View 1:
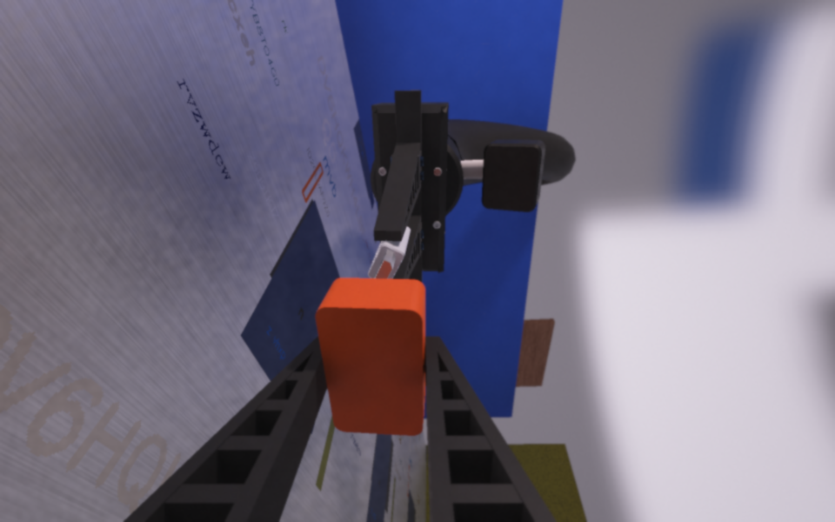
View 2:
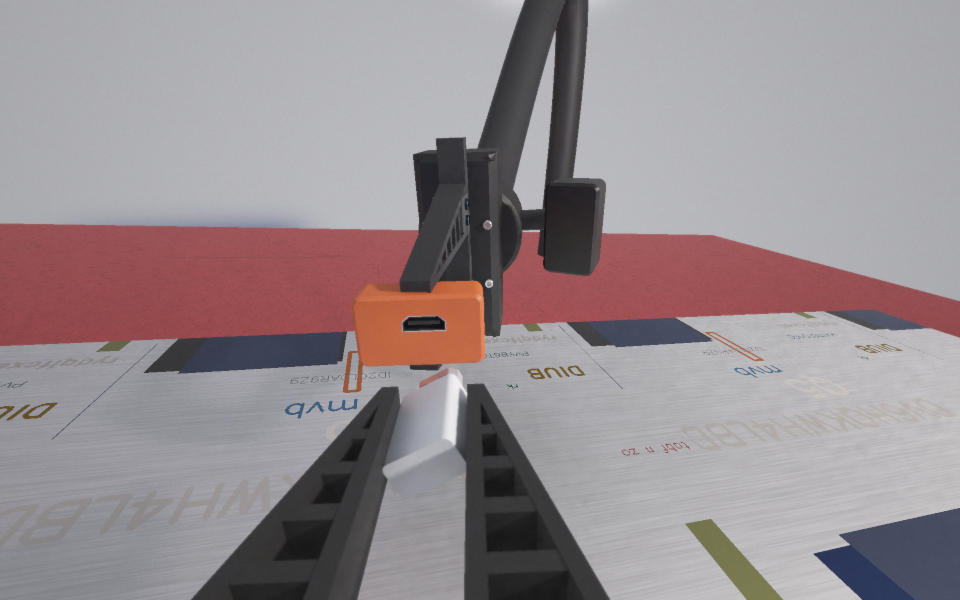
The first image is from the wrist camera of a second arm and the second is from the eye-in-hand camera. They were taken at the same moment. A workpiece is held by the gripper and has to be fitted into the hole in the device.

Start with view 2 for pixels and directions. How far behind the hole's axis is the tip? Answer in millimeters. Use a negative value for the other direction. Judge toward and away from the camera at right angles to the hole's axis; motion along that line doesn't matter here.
5.5
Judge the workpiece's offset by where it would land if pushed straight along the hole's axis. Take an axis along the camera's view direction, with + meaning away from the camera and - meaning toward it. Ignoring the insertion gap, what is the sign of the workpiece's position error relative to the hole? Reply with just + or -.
+
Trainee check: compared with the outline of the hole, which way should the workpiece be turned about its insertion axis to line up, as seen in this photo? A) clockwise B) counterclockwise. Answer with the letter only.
A
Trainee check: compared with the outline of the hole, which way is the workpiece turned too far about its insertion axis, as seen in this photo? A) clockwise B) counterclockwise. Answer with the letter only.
B
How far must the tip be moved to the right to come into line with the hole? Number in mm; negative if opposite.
-8.1
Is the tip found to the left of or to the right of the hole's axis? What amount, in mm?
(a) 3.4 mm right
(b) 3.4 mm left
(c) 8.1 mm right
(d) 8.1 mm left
c
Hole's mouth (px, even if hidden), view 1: (393, 335)
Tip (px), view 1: (381, 276)
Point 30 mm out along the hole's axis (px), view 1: (403, 286)
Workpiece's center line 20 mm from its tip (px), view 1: (389, 253)
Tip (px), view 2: (438, 380)
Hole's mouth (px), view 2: (423, 323)
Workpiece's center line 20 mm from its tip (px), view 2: (432, 422)
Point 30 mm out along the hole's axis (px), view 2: (411, 365)
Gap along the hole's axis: 25.8 mm
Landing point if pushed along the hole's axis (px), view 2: (443, 341)
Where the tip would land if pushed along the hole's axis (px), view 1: (368, 318)
